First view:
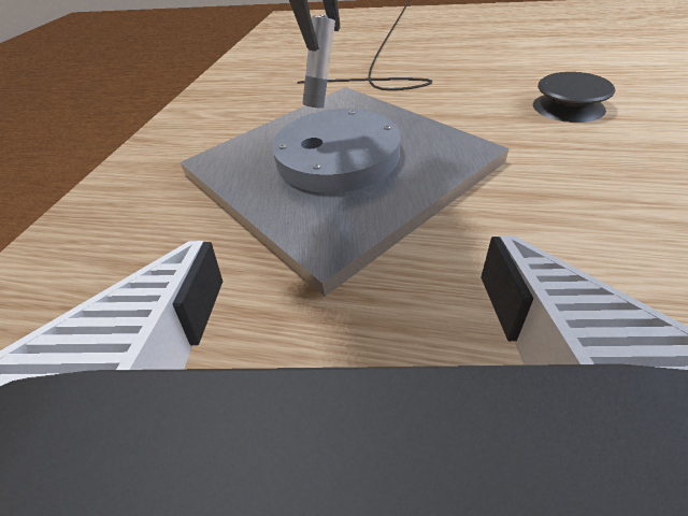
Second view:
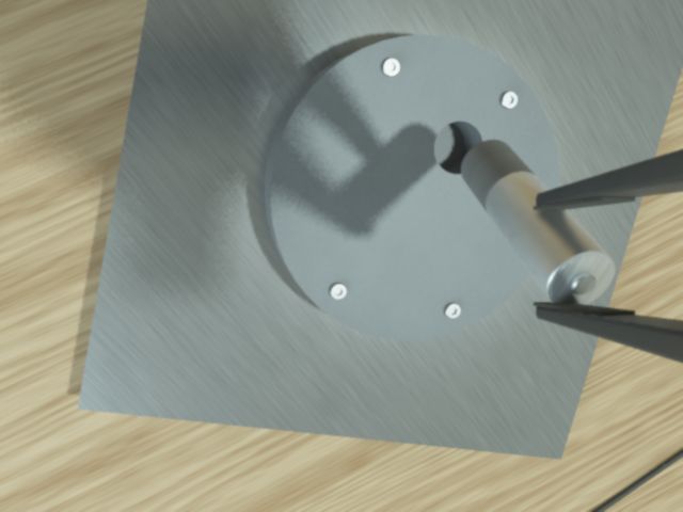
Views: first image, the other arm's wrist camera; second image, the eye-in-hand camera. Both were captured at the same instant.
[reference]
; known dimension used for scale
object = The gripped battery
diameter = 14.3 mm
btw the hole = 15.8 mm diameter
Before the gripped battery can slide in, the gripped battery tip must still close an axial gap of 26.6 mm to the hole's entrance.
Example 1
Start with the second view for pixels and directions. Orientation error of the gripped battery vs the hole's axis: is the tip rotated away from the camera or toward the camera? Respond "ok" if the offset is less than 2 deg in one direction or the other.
Toward
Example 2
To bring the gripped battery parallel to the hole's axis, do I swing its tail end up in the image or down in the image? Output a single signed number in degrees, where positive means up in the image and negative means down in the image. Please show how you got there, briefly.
Tip at (486, 163)
50 mm back along its center line: (581, 281)
If it were straight, that would be at (608, 184)
The difference has a component of 102.3 px down in the image
At about 5.24 px/mm, that's 102.3 / 5.24 = 19.5 mm
Its tail end leans asin(19.5 / 50) = 23° that way, so its tip points up in the image
Final answer: 23
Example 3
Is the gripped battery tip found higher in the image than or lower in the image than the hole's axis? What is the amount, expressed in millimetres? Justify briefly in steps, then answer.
Tip at (486, 163), hole at (458, 148)
Gap along the axis ≈ 26.6 mm
Pushed straight in, it lands at (446, 157)
Its miss has a component of 10.8 px down in the image
Scale that way ≈ 3.39 px/mm
Offset = 10.8 / 3.39 = 3.2 mm
Final answer: Lower, 3.2 mm
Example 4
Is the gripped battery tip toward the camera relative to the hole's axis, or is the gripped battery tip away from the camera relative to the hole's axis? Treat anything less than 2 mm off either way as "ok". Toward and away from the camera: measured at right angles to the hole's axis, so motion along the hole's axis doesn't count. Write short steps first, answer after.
The second view: tip at (486, 163), hole at (458, 148)
The first view: tip at (313, 106), hole at (311, 143)
Let g be the gap along the axis, d the offset away from the second view's camera, and s the offset downward in the second view
s ≈ 3.2 mm
In the second view it looks 7.7 mm out along the axis: 0.41 g + 0.91 d - 0.02 s = 7.7
In the first view it looks 23.0 mm out along the axis: 0.88 g + 0.38 d + 0.3 s = 23.0
Solving: g = 26.5 mm, d = -3.4 mm
Final answer: Toward
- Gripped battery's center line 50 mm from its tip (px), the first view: (323, 18)
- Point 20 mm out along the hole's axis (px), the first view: (307, 116)
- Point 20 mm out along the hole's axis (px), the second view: (489, 151)
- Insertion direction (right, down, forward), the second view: [-0.23, -0.21, 0.95]
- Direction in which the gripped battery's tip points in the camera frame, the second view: [-0.19, -0.58, 0.79]
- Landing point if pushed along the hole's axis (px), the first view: (318, 142)
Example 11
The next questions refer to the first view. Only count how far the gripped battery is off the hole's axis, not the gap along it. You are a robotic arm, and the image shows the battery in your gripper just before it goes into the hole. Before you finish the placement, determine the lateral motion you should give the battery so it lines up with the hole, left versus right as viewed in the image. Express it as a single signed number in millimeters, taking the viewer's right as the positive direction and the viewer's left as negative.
-4.6 mm
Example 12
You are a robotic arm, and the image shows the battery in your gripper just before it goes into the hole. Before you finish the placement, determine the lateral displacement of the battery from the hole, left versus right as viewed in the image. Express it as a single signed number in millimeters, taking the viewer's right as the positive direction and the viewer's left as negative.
+4.6 mm
